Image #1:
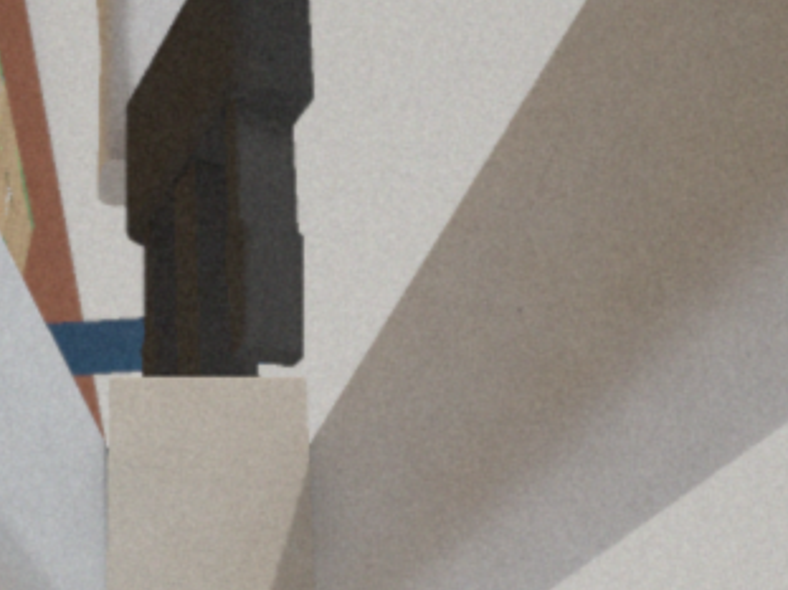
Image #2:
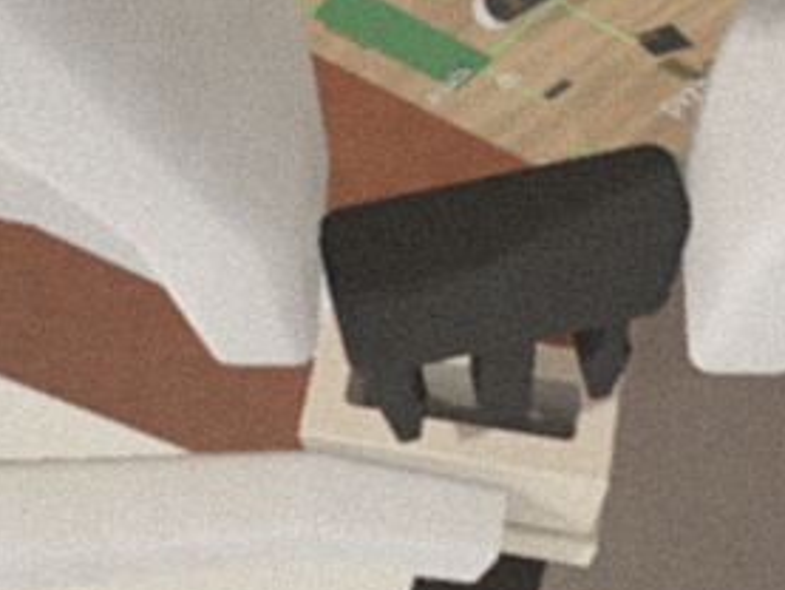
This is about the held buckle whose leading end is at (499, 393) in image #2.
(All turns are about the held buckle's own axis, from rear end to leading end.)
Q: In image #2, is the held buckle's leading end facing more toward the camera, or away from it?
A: Away

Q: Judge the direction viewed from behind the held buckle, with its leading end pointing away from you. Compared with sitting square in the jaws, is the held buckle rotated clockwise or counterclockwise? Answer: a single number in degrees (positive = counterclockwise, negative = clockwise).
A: 14

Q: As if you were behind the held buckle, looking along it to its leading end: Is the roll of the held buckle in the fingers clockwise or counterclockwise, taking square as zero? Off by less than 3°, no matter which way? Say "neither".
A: Counterclockwise

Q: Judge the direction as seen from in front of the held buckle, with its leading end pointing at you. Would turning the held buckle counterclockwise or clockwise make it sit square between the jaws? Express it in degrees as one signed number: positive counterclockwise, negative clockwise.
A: 14
